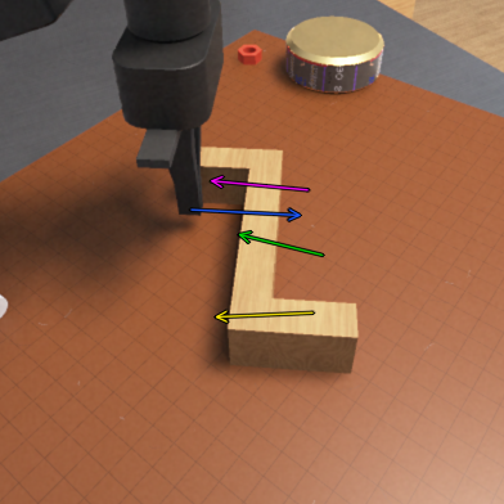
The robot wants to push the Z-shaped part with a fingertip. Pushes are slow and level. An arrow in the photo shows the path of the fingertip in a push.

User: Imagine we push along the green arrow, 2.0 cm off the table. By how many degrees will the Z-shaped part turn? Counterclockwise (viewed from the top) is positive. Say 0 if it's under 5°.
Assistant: 0
